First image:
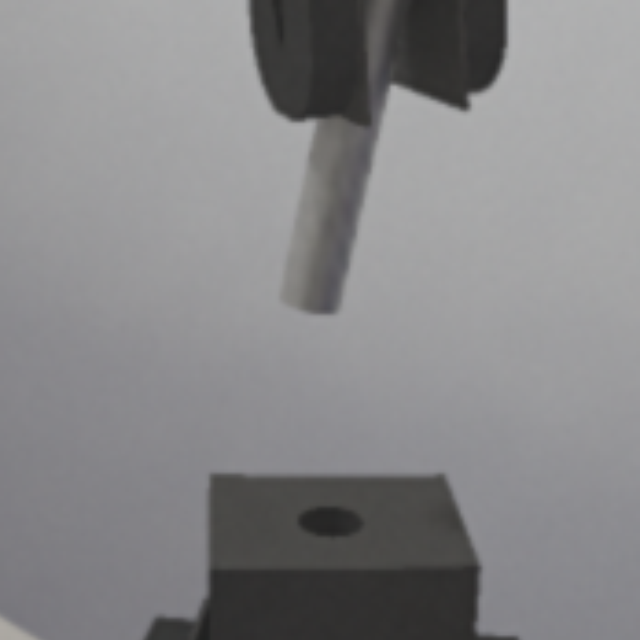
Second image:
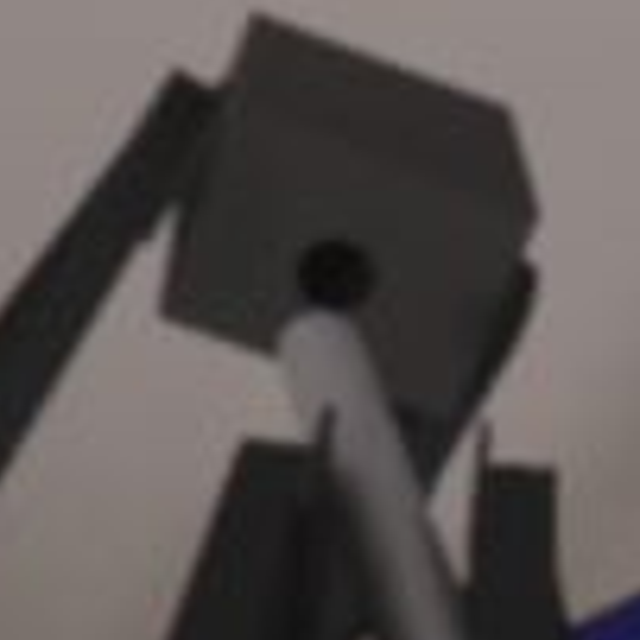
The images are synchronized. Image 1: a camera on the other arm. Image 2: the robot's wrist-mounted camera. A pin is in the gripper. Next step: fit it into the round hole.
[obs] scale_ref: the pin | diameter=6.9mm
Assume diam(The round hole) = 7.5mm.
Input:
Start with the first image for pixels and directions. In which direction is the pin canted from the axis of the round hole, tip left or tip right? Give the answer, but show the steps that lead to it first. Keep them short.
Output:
Tip at (309,302)
30 mm back along its center line: (368,35)
If it were straight, that would be at (320,28)
The difference has a component of 48.3 px right
At about 9.49 px/mm, that's 48.3 / 9.49 = 5.1 mm
Its rear end leans asin(5.1 / 30) = 10° that way, so its tip points left
Answer: left

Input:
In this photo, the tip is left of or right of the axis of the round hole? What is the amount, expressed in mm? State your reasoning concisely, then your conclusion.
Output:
Tip at (309,302), round hole at (330,521)
Gap along the axis ≈ 25.5 mm
Pushed straight in, it lands at (304,509)
Its miss has a component of 26.9 px left
Scale that way ≈ 8.79 px/mm
Offset = 26.9 / 8.79 = 3.1 mm
Answer: 3.1 mm left

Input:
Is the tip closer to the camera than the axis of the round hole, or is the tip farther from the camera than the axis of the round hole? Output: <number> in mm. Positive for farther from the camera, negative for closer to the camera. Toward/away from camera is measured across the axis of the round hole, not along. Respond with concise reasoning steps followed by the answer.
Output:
The first image: tip at (309,302), round hole at (330,521)
The second image: tip at (320,350), round hole at (336,276)
Let g be the gap along the axis, d the offset away from the first image's camera, and s the offset to the right in the first image
s ≈ -3.1 mm
In the first image it looks 23.7 mm out along the axis: 0.88 g + 0.47 d + 0.01 s = 23.7
In the second image it looks 6.1 mm out along the axis: 0.38 g - 0.83 d + 0.42 s = 6.1
Solving: g = 25.5 mm, d = 2.8 mm
Answer: 2.8
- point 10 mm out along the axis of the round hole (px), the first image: (332,443)
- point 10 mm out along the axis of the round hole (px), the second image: (337,318)
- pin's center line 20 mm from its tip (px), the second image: (365,478)
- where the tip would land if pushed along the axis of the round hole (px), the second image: (318,238)
